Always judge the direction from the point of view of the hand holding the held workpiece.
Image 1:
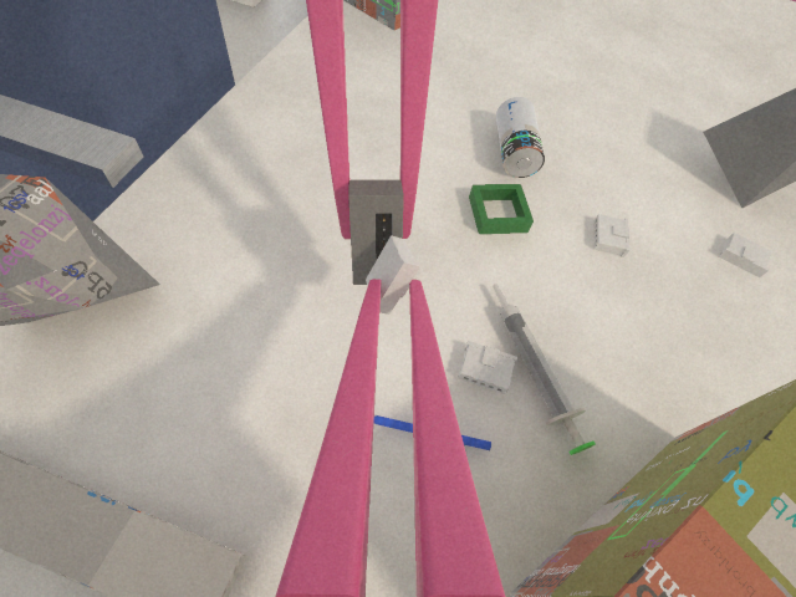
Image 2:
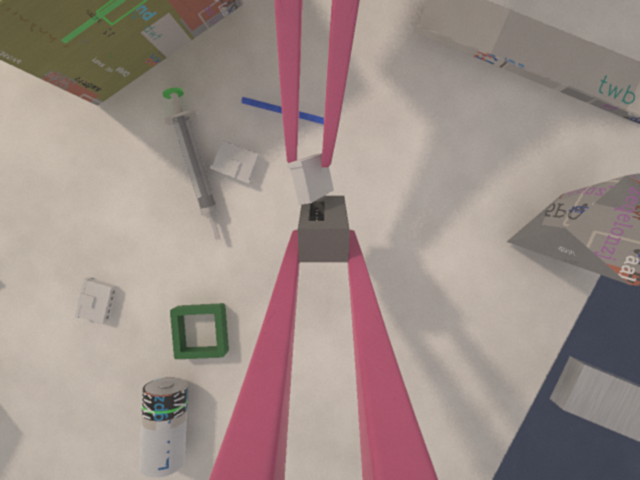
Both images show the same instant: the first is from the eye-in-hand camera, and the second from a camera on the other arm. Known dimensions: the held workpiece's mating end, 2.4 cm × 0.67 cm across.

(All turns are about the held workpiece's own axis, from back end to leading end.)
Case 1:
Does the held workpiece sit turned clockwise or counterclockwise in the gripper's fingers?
clockwise
